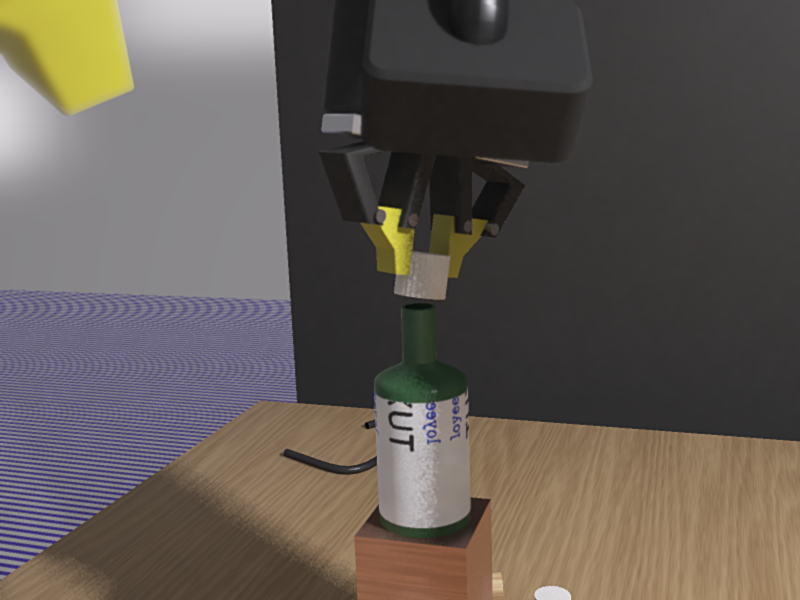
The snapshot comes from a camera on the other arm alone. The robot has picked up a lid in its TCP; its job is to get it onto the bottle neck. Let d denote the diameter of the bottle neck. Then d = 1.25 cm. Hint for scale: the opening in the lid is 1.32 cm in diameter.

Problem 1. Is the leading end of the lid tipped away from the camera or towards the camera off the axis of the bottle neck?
Towards
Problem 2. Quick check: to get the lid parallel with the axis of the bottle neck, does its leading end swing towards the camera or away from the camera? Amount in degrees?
8 degrees away
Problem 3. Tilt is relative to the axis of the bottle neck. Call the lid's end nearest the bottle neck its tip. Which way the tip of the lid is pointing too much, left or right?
It points too much to the left.
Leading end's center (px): [419, 295]
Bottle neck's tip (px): [418, 306]
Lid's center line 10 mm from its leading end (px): [422, 268]
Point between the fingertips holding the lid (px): [418, 274]
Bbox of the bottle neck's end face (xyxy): [400, 302, 435, 310]
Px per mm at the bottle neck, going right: 2.8
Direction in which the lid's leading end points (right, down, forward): [-0.12, 0.99, 0.09]
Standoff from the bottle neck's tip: 4 mm
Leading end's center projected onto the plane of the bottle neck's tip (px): [419, 306]
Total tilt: 12 degrees
